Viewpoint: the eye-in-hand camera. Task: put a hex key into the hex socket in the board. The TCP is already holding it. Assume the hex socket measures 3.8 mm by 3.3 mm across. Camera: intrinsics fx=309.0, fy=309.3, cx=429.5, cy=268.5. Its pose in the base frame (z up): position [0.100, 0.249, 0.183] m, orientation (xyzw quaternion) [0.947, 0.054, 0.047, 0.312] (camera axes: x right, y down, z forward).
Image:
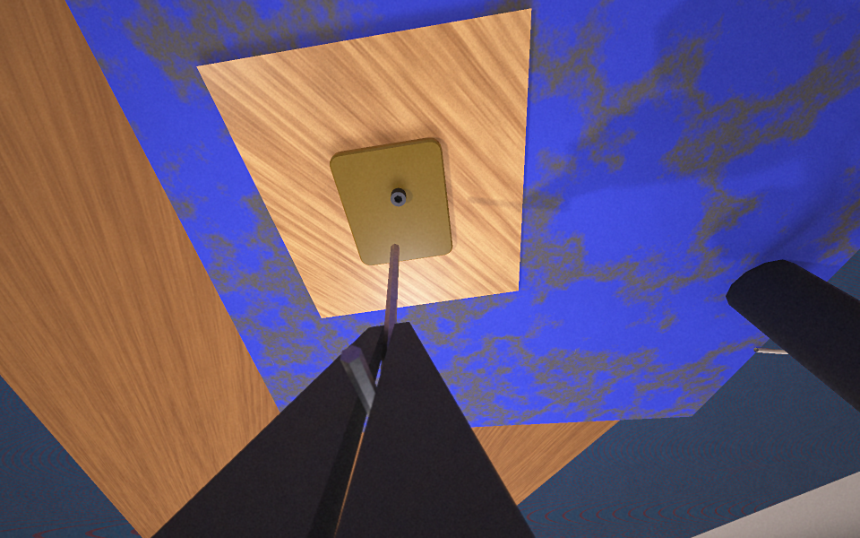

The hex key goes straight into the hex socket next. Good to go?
Yes. It's lined up and straight, so slide it straight in.
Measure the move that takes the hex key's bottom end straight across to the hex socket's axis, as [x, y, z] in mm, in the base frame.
[0.0, 0.1, 0.0]
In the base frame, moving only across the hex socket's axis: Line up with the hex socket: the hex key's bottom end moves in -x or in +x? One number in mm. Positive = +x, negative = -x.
0.0
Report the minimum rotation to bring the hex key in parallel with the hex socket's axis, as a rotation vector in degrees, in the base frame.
[0, 0, 0]
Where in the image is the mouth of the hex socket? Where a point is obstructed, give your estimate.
(398, 199)
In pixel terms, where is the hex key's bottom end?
(395, 247)
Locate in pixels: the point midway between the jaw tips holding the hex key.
(390, 330)
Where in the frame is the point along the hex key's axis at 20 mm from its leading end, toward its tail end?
(393, 280)
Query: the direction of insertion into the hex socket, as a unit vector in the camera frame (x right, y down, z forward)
[-0.05, -0.60, 0.80]
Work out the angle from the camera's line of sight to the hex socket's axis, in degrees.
24
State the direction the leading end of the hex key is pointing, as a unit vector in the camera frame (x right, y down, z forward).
[-0.06, -0.60, 0.80]
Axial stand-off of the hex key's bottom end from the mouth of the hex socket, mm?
43.2 mm
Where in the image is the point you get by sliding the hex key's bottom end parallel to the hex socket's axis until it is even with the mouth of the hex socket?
(398, 199)
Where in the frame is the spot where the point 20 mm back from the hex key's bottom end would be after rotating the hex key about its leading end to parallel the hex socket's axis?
(393, 280)
